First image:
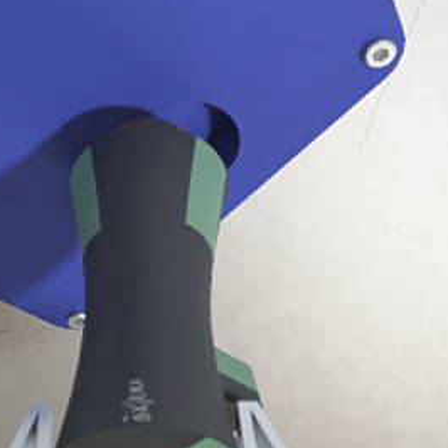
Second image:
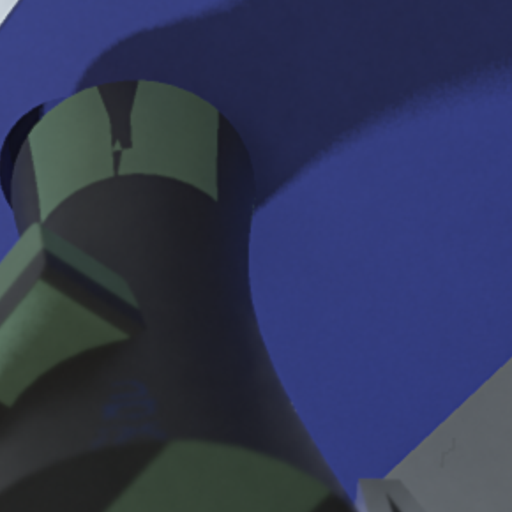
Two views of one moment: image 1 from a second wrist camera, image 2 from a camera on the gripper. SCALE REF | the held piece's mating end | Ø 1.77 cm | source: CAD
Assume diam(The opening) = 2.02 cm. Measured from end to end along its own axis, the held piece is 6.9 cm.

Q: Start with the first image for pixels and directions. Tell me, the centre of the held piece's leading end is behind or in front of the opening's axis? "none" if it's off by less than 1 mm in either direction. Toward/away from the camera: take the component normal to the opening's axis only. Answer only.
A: none
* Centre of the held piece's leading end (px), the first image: (148, 155)
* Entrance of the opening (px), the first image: (184, 147)
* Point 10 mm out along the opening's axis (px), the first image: (188, 184)
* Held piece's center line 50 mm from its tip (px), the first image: (146, 373)
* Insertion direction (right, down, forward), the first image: [0.00, -0.82, 0.58]
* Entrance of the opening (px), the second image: (79, 172)
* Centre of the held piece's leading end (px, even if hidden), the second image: (132, 164)
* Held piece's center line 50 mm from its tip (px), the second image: (147, 426)
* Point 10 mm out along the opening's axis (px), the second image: (73, 208)
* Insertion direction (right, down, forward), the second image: [0.00, -0.36, 0.93]
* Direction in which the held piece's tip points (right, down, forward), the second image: [-0.05, -0.36, 0.93]
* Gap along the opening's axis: 0.6 mm
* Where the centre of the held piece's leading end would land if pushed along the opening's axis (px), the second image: (132, 162)
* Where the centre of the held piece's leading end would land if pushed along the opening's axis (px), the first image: (148, 153)
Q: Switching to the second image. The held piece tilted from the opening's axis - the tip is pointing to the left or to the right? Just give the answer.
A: Left
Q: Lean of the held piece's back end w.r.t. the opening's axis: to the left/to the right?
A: Right
